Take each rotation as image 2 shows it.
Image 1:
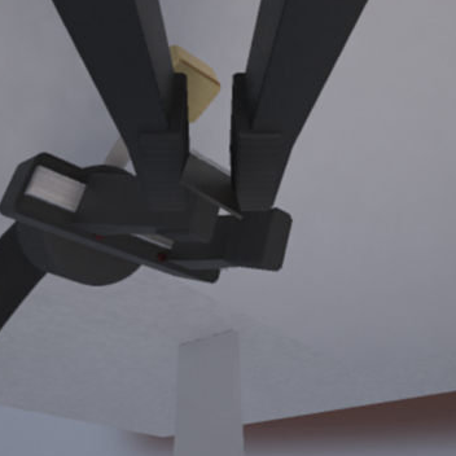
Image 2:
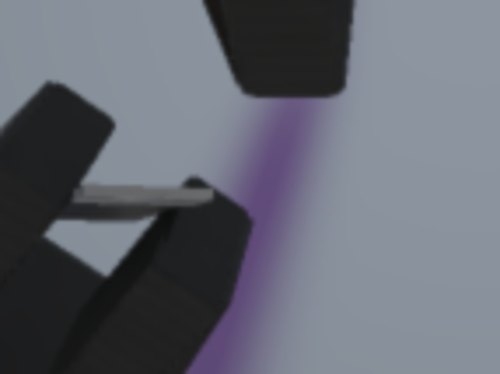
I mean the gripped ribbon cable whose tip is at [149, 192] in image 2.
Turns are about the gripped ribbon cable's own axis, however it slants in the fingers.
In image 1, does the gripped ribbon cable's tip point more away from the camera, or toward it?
Away
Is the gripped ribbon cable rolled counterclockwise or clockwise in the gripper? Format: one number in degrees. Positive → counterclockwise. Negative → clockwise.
31
